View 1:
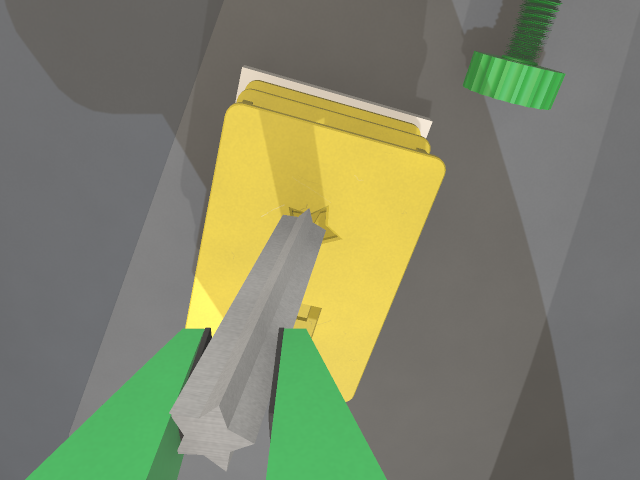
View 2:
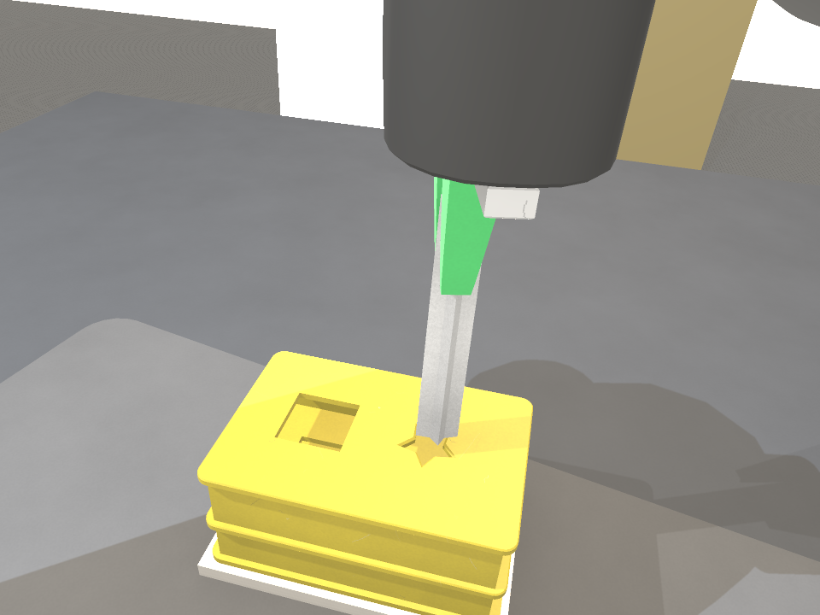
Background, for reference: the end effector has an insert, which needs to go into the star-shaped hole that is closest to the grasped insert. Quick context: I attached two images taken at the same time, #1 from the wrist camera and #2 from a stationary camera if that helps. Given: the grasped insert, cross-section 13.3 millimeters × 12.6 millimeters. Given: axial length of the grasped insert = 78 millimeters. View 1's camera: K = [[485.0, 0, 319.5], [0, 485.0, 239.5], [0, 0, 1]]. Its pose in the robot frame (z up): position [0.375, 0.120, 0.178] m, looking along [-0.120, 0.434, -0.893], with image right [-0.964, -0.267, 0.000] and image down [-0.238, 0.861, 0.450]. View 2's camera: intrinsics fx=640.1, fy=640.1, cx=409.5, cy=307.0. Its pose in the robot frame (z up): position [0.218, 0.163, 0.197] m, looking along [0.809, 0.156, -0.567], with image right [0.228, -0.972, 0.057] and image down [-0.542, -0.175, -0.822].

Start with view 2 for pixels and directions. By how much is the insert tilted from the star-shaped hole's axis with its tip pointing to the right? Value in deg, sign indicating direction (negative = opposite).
-1
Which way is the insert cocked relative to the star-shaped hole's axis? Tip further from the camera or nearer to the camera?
Nearer
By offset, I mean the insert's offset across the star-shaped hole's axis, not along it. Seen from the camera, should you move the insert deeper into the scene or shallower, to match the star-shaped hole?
Shallower
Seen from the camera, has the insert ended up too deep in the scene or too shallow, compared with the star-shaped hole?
Too deep
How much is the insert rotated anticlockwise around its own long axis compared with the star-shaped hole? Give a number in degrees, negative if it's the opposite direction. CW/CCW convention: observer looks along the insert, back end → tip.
15
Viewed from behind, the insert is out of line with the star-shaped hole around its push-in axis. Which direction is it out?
Counterclockwise
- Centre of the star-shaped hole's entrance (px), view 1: (310, 231)
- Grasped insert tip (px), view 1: (302, 228)
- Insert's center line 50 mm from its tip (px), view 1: (257, 327)
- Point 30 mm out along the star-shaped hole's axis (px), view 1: (308, 284)
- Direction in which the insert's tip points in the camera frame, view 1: [0.14, -0.42, 0.90]
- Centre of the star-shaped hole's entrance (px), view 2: (428, 444)
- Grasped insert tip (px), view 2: (436, 431)
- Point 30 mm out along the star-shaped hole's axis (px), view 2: (435, 372)
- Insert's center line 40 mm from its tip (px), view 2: (449, 320)
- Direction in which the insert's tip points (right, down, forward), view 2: [-0.08, 0.89, 0.44]
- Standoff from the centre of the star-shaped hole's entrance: 3.3 mm
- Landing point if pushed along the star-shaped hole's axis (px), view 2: (435, 438)
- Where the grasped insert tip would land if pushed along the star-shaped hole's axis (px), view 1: (302, 224)
